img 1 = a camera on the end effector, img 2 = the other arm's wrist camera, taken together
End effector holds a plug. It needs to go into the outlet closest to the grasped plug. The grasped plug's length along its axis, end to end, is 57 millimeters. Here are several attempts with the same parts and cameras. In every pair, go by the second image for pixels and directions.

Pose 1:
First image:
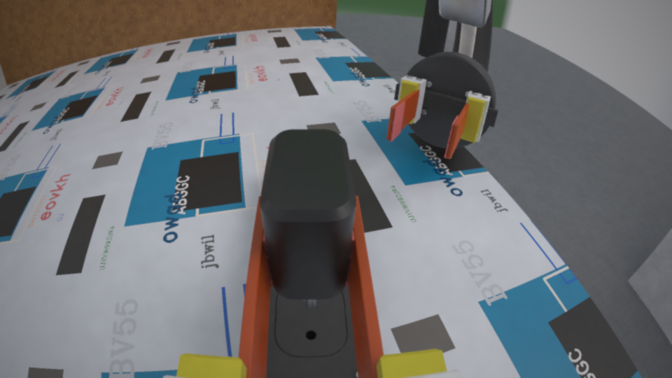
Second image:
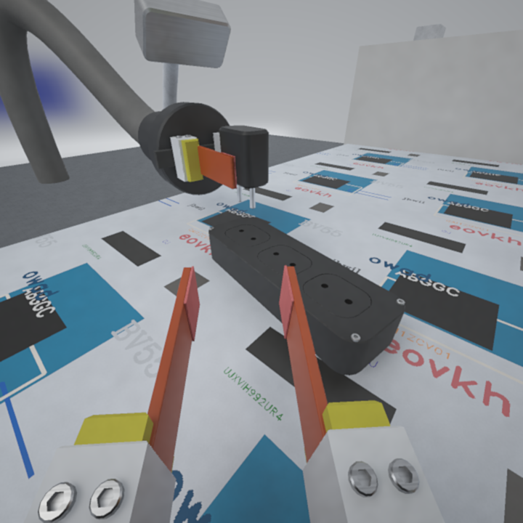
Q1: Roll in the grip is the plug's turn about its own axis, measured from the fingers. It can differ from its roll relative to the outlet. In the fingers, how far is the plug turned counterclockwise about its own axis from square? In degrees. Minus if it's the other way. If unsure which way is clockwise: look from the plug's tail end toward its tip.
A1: 0
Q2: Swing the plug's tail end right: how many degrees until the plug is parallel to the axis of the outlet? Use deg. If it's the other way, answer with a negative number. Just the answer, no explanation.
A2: 0
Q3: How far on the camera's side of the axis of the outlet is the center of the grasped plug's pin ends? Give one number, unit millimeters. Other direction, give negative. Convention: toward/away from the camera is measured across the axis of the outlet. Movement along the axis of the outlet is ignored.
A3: 0.0
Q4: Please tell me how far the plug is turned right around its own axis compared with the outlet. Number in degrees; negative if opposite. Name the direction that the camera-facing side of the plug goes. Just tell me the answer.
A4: 0
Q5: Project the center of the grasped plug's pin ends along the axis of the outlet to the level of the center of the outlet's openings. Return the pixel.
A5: (247, 234)
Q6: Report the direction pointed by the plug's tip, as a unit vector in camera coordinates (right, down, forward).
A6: [0.00, 0.83, 0.56]

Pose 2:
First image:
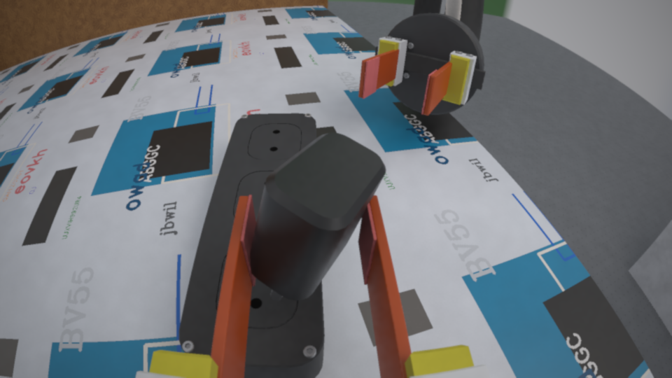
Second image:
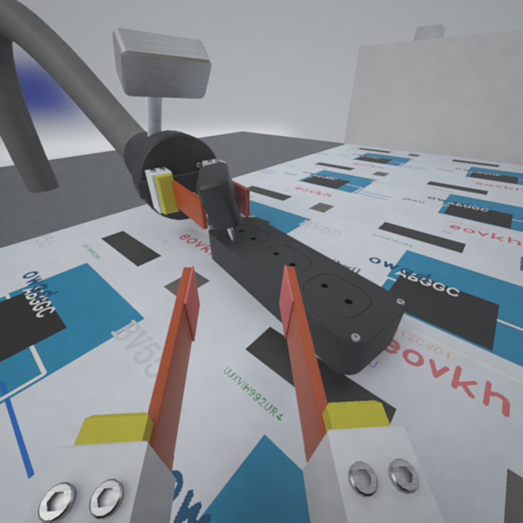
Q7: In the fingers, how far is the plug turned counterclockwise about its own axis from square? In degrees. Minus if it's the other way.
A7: -31
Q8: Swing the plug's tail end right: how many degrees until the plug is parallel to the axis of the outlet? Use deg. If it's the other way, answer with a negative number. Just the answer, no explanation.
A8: 13
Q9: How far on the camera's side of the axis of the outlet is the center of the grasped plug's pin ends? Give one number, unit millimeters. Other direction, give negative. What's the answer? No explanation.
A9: 5.9
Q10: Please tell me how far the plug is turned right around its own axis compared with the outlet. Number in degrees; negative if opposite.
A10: -31
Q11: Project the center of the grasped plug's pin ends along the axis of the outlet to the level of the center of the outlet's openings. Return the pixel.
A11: (234, 238)
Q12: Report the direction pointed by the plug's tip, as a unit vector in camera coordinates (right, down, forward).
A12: [0.22, 0.71, 0.67]

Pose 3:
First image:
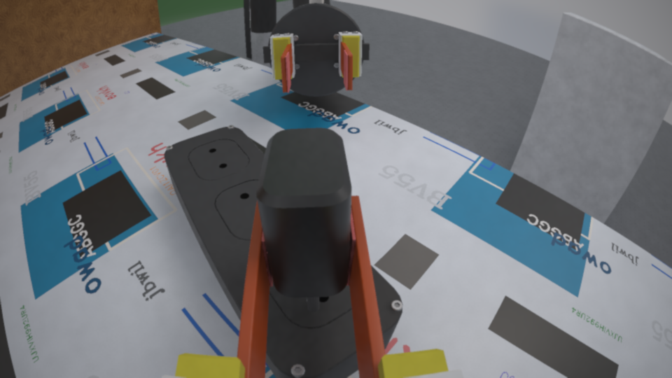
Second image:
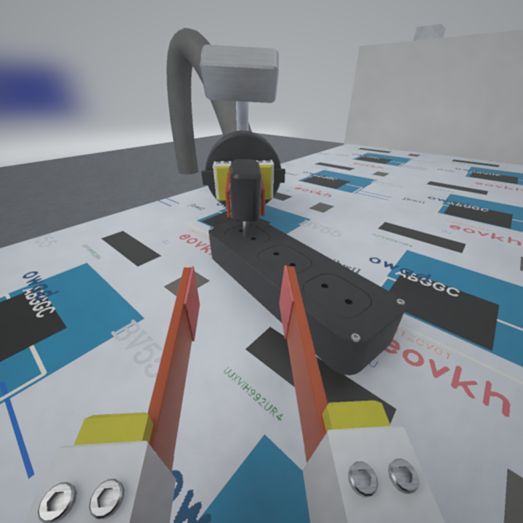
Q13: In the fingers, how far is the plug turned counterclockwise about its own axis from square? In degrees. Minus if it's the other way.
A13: 0
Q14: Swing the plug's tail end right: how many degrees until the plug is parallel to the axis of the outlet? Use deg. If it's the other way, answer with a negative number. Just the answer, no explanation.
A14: -2
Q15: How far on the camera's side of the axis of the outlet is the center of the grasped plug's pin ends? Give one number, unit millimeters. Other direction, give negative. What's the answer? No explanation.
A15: -4.9
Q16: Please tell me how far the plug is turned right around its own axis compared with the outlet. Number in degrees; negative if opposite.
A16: -33
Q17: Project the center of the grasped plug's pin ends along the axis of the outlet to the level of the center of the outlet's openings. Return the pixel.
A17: (245, 232)
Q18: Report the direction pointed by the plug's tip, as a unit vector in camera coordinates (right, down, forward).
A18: [-0.04, 0.78, 0.62]
